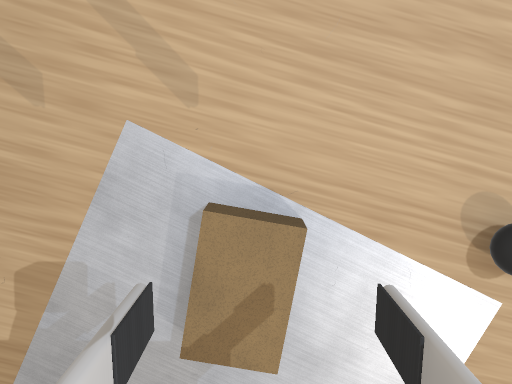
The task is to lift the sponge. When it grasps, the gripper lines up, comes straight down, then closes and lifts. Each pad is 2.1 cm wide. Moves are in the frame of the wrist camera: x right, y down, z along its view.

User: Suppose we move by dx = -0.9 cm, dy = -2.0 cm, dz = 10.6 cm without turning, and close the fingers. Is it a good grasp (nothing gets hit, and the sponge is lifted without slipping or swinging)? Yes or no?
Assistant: Yes

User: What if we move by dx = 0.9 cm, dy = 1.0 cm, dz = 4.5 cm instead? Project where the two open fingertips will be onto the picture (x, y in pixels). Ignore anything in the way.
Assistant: [194, 299] and [364, 300]

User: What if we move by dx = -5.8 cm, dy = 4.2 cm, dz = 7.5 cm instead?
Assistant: [92, 337] and [238, 338]

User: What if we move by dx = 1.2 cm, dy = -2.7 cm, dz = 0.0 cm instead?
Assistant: [183, 238] and [405, 240]

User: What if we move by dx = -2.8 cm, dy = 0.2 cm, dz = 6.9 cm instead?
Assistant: [138, 273] and [289, 274]
